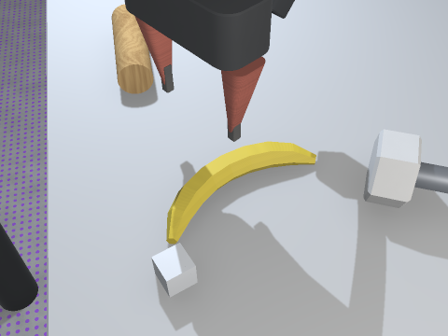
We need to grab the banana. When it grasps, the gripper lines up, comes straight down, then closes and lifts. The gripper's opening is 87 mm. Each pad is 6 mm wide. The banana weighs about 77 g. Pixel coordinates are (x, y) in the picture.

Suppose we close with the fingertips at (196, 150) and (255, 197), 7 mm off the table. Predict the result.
It's held firmly, and lifts cleanly.
